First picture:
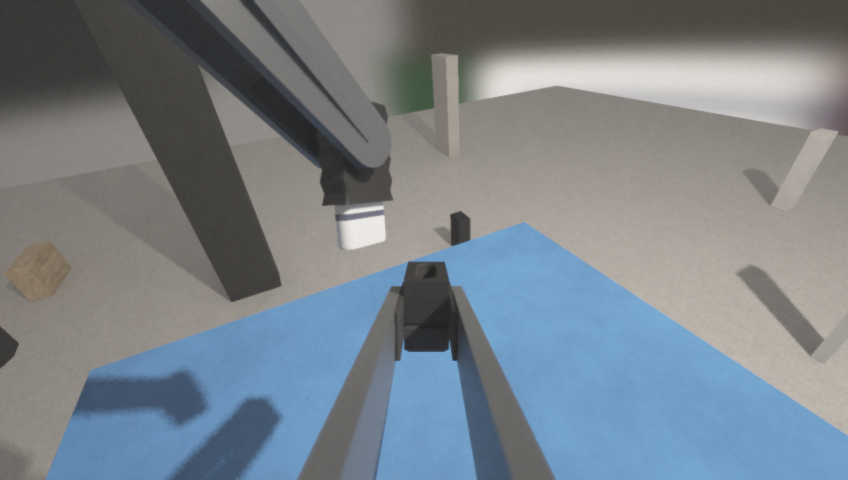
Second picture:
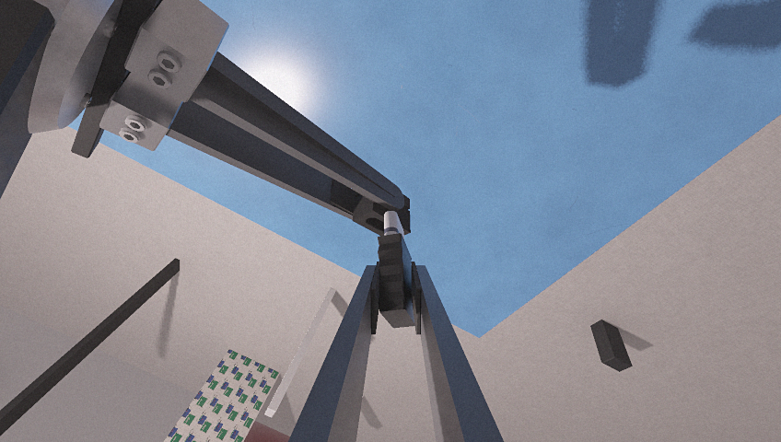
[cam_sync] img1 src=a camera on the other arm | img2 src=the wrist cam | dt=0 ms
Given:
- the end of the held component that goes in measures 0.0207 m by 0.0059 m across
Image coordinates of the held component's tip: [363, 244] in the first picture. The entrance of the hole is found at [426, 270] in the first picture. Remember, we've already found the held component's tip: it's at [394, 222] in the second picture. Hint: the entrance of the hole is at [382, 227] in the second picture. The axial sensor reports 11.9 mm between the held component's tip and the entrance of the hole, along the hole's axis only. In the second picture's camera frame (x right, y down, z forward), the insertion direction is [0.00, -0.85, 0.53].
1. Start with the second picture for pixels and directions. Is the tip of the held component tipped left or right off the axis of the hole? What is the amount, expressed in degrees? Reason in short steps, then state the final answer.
Tip at [394, 222]
30 mm back along its center line: [397, 284]
If it were straight, that would be at [394, 284]
The difference has a component of 2.9 px right
At about 2.44 px/mm, that's 2.9 / 2.44 = 1.2 mm
Its rear end leans asin(1.2 / 30) = 2° that way, so its tip points left
Answer: Left, 2 degrees

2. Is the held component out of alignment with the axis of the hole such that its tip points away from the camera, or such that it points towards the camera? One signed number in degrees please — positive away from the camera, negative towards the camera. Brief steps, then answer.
If it were straight, the held component would be seen about 58° from end-on
It's seen about 56° from end-on
Its rear end leans 58 - 56 = 2° towards the camera, so its tip points away from the camera
Answer: 2

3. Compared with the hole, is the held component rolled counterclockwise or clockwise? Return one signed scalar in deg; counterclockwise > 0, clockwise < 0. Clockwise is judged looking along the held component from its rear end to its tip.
-29

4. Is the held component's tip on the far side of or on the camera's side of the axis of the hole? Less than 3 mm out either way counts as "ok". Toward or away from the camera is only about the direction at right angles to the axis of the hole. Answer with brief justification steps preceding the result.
The second picture: tip at [394, 222], hole at [382, 227]
The first picture: tip at [363, 244], hole at [426, 270]
Let g be the gap along the axis, d the offset away from the second picture's camera, and s the offset to the right in the second picture
s ≈ 5.9 mm
In the second picture it looks -2.1 mm out along the axis: 0.86 g + 0.52 d - 0.01 s = -2.1
In the first picture it looks -20.5 mm across the axis (right is positive): 0.68 d - 0.73 s = -20.5
Solving: g = 12.0 mm, d = -23.8 mm
Answer: Camera's side

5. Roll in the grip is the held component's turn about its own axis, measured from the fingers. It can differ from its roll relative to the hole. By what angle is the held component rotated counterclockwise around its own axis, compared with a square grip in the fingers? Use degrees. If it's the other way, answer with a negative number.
13
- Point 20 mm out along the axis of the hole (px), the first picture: [426, 216]
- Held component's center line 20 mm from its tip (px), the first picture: [358, 182]
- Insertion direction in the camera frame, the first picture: [0.00, 0.99, 0.15]
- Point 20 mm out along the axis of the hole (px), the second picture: [381, 260]
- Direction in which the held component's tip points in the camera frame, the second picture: [-0.04, -0.83, 0.56]
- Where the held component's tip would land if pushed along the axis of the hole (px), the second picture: [394, 201]
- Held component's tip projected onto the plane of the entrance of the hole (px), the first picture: [364, 279]
